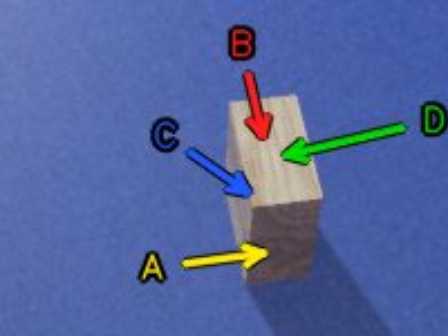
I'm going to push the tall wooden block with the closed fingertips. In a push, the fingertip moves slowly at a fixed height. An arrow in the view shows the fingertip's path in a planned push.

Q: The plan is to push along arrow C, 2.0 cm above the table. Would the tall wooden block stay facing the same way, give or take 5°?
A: No.
